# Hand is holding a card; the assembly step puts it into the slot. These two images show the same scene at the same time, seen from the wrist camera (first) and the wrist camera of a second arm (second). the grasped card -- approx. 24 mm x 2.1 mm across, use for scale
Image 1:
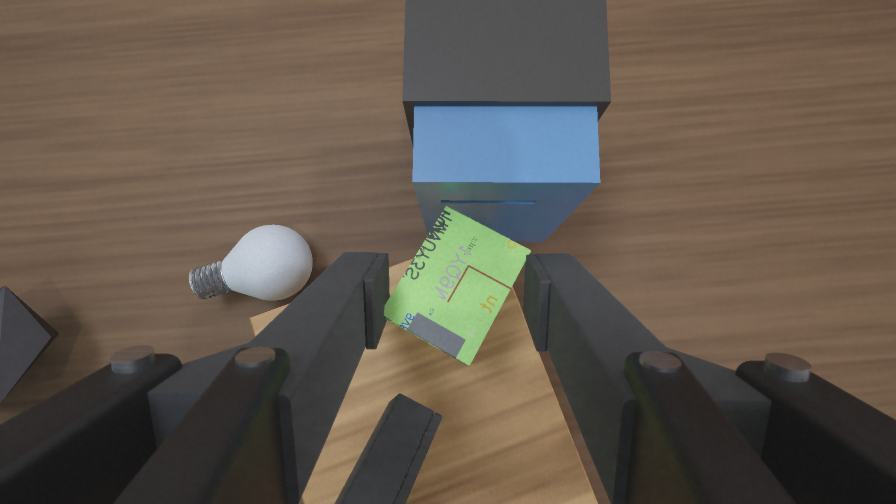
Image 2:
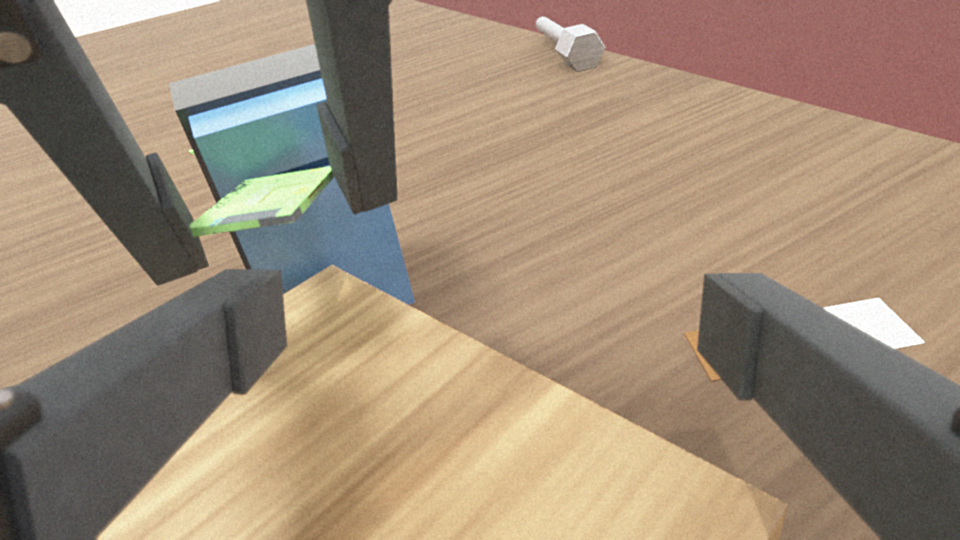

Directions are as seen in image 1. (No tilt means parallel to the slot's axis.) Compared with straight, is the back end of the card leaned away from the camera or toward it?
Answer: Toward the camera

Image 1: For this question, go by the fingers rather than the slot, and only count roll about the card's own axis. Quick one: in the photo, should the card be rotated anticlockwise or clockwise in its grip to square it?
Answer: It should be rotated anticlockwise in its grip.

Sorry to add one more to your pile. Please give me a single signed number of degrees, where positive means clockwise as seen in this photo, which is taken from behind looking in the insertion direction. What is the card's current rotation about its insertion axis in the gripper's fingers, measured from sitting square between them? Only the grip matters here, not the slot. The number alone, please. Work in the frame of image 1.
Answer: 3

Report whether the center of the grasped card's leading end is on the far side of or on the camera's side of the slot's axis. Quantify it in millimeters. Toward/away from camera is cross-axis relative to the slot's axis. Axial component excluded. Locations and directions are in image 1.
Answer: Camera's side, 2.5 mm

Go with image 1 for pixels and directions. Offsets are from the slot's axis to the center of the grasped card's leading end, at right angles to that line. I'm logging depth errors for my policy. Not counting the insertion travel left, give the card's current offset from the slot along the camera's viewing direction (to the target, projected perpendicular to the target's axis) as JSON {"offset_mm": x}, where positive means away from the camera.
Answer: {"offset_mm": -2.5}

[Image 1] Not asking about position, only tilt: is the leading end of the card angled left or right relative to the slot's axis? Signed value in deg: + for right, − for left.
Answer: 28

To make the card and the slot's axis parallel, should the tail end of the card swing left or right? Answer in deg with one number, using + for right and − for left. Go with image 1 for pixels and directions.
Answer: 28
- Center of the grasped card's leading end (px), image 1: (487, 228)
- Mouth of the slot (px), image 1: (487, 202)
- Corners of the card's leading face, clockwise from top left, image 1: (446, 205), (531, 250), (529, 252), (446, 208)
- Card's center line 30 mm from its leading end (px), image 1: (428, 332)
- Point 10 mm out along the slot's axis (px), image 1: (487, 239)
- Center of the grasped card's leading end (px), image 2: (291, 176)
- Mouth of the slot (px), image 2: (288, 174)
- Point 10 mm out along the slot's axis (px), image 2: (296, 188)
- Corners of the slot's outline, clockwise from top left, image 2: (241, 185), (331, 156), (333, 164), (244, 193)
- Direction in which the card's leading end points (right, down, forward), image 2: [0.07, -0.45, 0.89]
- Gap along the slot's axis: 7.7 mm
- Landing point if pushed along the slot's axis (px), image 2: (285, 166)
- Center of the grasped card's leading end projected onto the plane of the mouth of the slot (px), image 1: (487, 199)

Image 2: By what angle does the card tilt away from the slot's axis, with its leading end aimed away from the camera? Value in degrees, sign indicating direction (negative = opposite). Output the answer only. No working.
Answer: 15

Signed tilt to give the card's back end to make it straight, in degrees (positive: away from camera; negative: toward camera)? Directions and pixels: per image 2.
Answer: +15°
